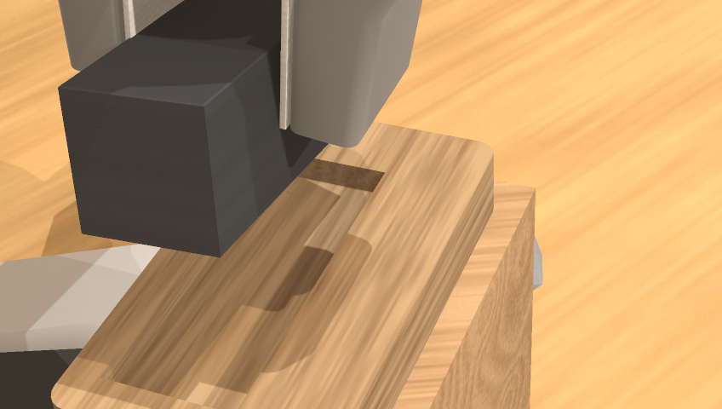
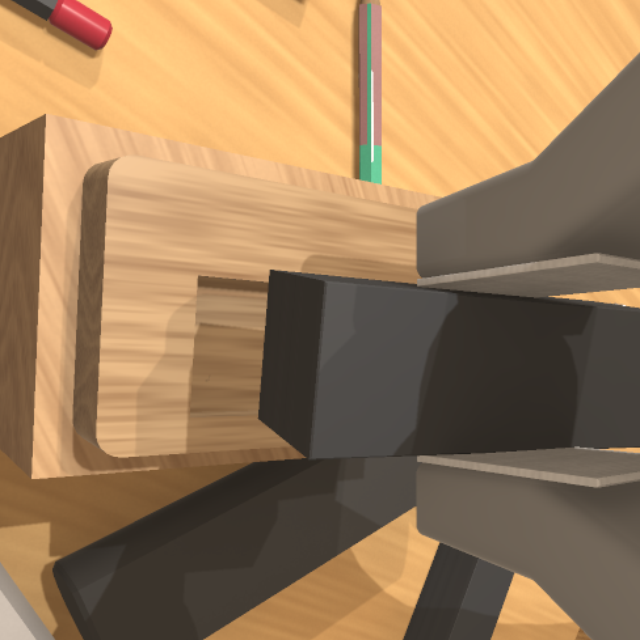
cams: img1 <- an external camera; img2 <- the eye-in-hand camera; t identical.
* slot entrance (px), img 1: [253, 266]
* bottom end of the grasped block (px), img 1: [247, 153]
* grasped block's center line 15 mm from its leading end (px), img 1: [238, 58]
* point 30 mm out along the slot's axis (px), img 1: [231, 111]
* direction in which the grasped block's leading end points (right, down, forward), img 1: [0.05, 0.88, 0.47]
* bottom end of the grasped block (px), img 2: [444, 352]
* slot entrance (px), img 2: [354, 352]
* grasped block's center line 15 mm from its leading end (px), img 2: [496, 369]
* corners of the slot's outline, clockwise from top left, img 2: [197, 275], [479, 302], [470, 408], [189, 417]
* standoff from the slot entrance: 24 mm
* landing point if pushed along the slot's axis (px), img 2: [360, 339]
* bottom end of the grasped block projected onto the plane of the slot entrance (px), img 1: [264, 273]

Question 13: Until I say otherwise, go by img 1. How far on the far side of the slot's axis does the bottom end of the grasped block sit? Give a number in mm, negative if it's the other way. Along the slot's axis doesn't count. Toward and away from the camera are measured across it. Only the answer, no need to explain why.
-2

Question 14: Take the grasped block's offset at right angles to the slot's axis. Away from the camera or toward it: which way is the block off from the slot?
toward

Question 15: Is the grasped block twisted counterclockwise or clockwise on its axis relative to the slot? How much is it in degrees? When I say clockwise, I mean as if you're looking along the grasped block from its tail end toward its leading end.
1° counterclockwise

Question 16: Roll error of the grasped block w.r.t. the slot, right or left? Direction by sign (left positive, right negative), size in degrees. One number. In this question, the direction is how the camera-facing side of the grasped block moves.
-1

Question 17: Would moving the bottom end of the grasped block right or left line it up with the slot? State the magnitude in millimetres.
1 mm left

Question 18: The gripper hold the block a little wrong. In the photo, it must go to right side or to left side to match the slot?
Left side

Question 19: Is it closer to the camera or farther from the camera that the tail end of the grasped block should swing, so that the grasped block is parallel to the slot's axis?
closer

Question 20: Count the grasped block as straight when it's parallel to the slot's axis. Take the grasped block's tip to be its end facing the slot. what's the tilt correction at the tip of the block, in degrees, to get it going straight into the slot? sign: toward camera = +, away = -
-10°

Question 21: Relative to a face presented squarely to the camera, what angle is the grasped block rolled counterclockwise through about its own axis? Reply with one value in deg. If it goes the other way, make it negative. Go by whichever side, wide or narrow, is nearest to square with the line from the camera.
-29

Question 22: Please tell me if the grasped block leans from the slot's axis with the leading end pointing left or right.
left

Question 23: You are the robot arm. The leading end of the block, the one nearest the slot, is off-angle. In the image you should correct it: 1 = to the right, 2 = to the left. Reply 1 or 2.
1

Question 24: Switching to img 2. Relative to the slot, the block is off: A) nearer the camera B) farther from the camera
B

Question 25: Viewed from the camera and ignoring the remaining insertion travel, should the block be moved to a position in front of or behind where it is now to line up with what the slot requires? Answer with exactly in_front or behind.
in_front
